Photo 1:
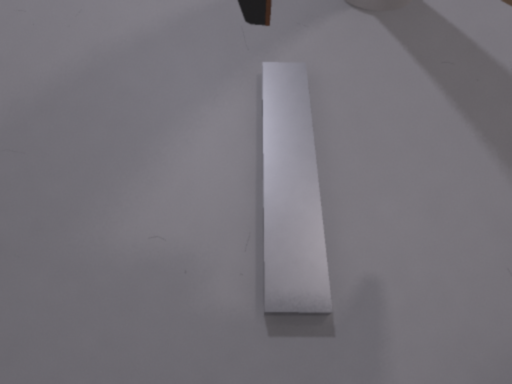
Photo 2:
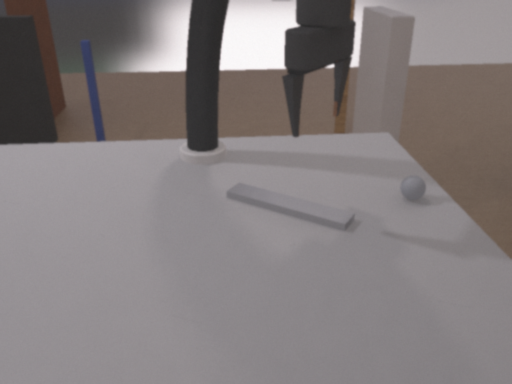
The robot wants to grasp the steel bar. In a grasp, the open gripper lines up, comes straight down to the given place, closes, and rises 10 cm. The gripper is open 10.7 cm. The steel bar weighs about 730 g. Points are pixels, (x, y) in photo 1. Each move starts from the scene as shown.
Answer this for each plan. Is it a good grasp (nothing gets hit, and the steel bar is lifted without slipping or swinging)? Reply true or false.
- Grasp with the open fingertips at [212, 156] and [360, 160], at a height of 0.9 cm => true
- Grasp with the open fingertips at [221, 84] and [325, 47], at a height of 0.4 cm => false
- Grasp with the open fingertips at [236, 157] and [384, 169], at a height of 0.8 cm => true
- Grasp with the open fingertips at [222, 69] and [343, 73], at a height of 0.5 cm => false
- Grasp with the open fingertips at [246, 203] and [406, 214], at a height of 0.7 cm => false
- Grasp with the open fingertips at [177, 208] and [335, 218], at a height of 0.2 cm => false
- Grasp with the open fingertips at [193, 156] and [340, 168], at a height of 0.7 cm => true
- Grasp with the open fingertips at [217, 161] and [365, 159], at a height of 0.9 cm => true
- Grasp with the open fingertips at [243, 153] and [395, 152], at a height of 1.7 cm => false
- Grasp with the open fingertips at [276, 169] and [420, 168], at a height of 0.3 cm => false
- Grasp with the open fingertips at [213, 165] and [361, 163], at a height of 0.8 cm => true
